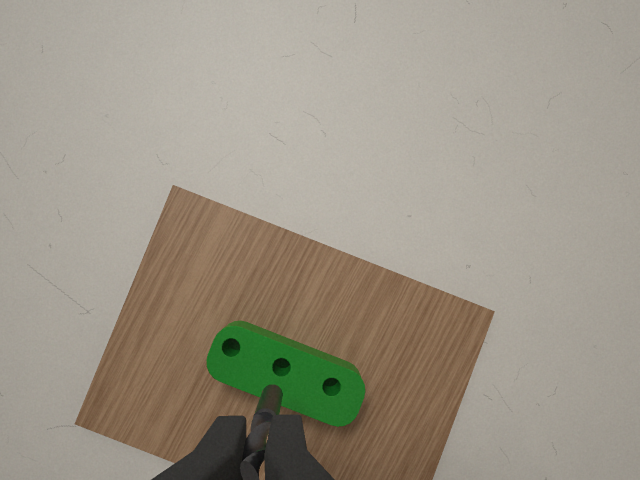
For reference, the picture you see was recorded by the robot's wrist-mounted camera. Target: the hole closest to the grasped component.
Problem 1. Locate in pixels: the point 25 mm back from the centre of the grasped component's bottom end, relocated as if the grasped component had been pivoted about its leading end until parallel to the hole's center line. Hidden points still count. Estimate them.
x=267, y=413
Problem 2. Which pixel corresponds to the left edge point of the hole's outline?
x=272, y=367
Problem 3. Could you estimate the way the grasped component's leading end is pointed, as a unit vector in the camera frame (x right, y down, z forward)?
[-0.02, 0.04, 1.00]
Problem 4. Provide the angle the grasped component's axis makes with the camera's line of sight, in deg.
17
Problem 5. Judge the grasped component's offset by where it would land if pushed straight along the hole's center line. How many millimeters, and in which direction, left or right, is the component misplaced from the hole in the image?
1.5 mm, left
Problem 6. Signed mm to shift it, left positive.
-1.5 mm
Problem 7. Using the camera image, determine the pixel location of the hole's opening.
x=281, y=367
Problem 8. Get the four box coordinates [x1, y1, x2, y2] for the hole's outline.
[272, 358, 290, 376]
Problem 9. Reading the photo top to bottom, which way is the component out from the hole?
Toward the bottom
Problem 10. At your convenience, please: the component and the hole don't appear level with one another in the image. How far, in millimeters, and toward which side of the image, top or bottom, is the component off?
Toward the bottom, 2.4 mm
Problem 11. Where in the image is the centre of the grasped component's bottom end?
x=272, y=394
